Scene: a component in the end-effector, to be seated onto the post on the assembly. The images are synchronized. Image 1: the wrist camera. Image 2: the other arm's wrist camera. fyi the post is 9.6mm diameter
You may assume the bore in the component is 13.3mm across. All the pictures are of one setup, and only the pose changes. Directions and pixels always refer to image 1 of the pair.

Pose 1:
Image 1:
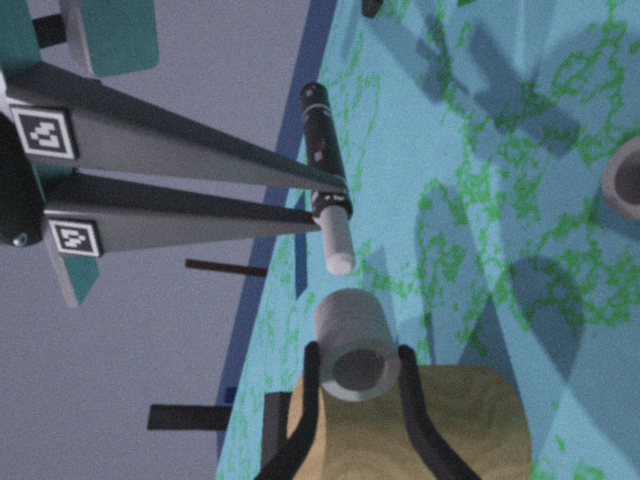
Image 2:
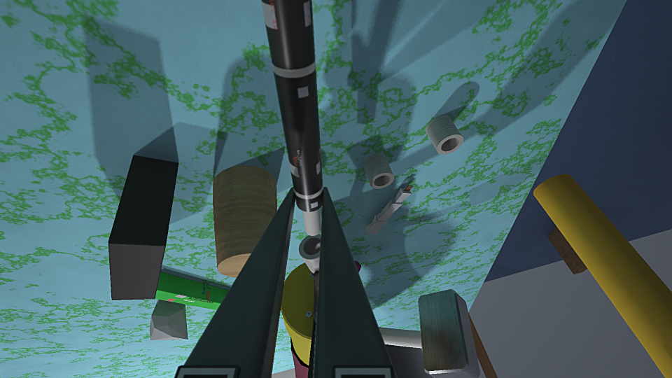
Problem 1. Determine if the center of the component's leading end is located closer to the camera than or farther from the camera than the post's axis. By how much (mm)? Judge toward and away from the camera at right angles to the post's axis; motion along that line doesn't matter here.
1.5 mm farther
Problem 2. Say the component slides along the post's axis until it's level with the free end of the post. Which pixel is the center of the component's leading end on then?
(341, 271)

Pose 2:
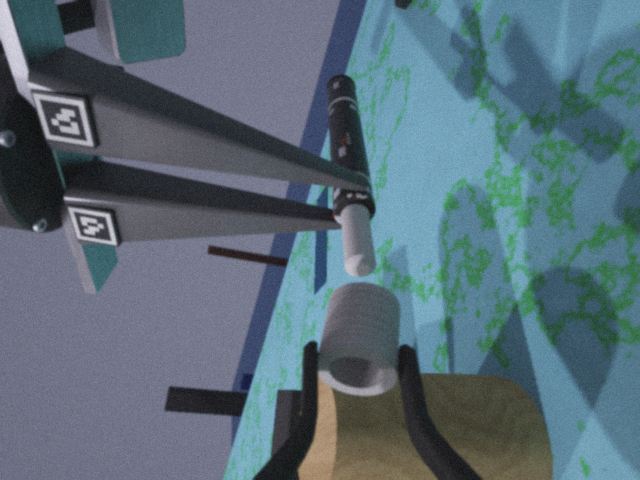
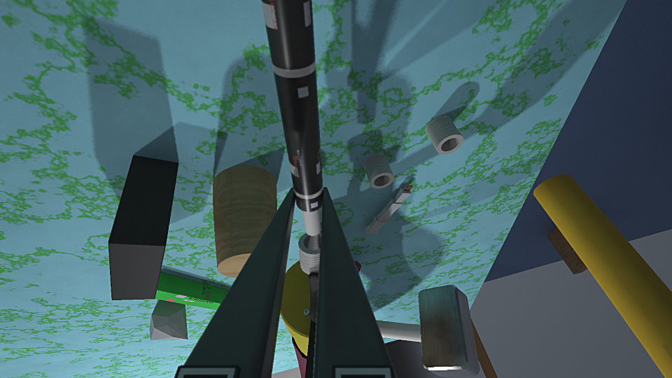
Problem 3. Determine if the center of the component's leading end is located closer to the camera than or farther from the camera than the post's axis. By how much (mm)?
0.7 mm farther
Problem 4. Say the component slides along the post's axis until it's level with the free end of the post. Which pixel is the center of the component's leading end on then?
(360, 272)

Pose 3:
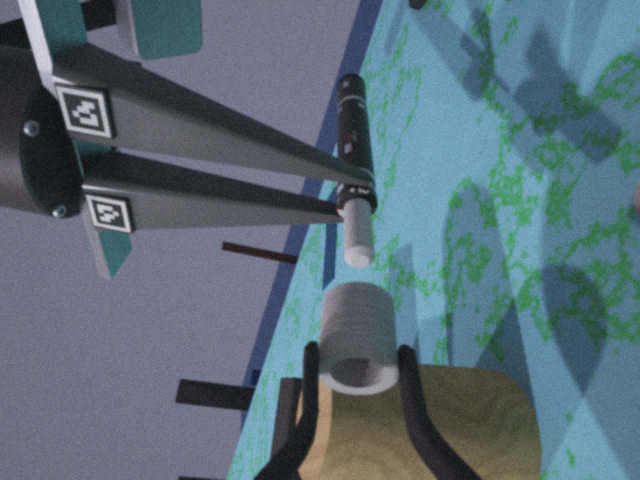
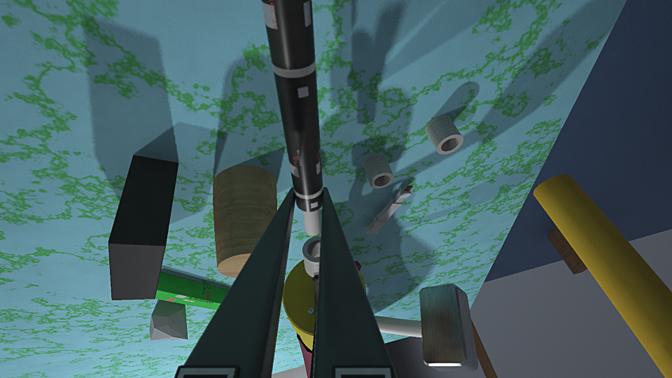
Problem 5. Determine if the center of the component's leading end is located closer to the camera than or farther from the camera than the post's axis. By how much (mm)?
1.8 mm closer
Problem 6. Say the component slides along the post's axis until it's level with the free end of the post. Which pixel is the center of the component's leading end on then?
(356, 257)

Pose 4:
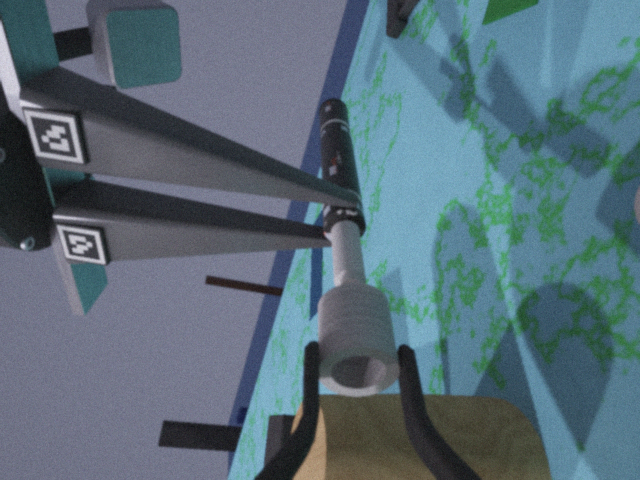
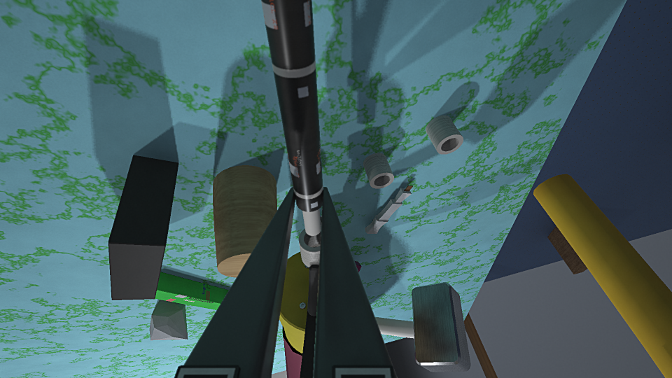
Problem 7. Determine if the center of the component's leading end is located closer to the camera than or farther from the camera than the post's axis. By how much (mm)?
0.0 mm
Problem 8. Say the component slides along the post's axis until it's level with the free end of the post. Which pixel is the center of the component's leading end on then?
(351, 285)

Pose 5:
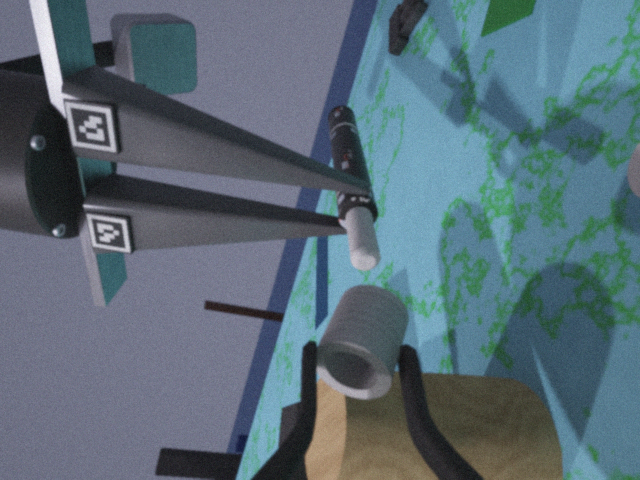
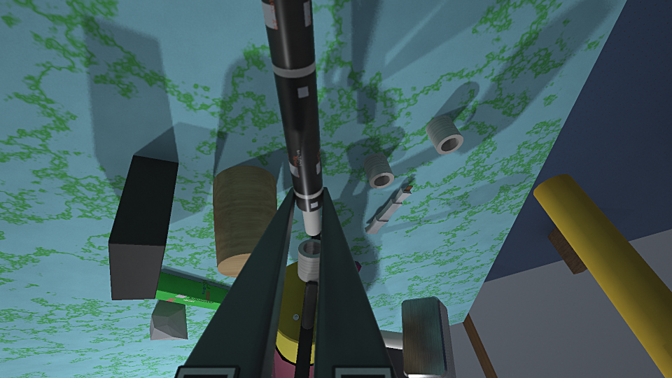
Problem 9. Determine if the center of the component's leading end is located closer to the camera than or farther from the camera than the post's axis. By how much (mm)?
1.4 mm farther
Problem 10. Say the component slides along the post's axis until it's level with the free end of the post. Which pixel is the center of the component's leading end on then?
(365, 266)
